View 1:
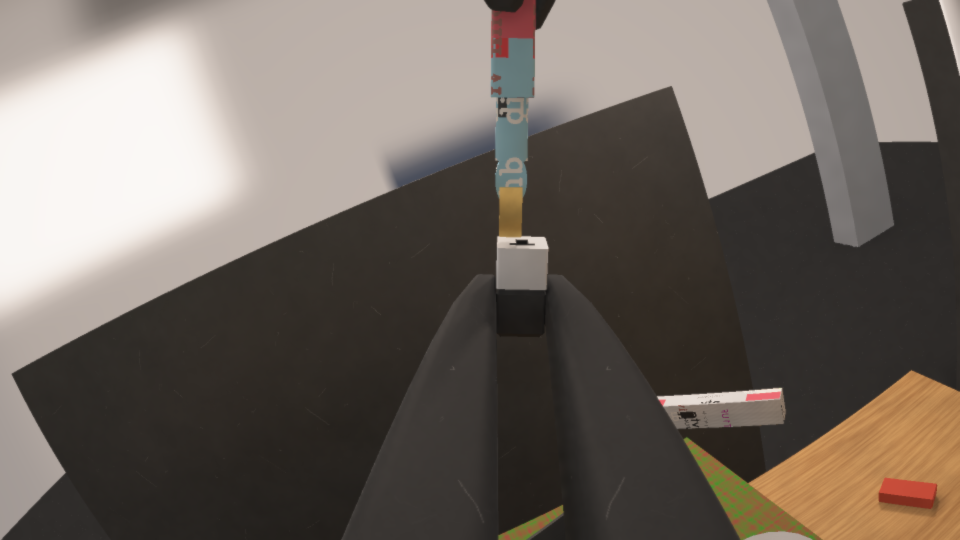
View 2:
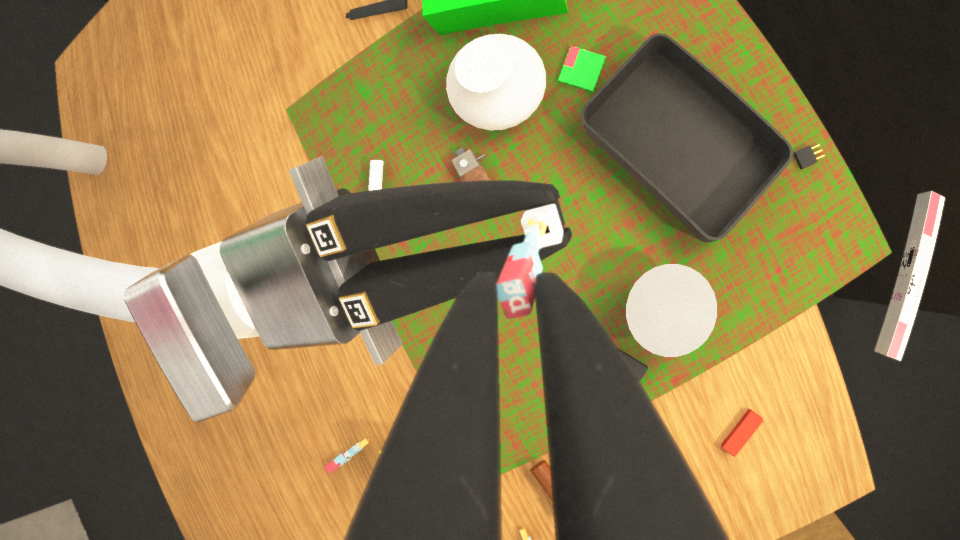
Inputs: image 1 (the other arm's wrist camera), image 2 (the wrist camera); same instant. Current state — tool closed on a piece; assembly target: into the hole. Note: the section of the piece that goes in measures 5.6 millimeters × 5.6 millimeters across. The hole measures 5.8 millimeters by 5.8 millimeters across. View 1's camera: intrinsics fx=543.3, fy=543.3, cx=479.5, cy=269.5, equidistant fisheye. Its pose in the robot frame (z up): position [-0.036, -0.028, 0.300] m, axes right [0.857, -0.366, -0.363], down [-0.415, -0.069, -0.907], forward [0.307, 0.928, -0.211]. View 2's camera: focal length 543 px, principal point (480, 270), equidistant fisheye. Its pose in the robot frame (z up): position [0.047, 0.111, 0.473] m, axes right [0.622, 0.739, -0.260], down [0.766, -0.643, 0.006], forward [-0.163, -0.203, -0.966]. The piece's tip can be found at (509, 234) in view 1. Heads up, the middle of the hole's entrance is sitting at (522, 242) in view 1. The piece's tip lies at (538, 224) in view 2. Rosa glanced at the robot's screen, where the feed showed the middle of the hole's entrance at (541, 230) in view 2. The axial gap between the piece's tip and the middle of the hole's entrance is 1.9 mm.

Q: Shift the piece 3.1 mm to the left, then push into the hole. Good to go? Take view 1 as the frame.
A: Not yet. That move goes the wrong way. Move the piece 3.1 mm to the right. Then slide it straight in.
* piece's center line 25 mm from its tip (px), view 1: (511, 135)
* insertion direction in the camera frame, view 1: [-0.01, 0.96, 0.29]
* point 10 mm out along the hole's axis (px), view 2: (538, 239)
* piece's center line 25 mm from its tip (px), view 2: (530, 247)
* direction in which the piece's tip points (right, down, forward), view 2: [0.20, -0.38, 0.90]
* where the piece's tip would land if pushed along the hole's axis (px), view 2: (538, 223)
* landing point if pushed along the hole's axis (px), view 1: (509, 242)
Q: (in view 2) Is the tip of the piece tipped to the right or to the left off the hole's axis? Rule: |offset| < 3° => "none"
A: none
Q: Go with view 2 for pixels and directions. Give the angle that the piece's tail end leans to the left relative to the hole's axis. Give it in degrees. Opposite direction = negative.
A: 0.0
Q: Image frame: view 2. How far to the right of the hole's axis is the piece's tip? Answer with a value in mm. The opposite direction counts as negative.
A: -1.7
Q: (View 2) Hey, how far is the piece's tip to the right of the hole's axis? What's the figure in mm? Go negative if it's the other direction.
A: -1.7
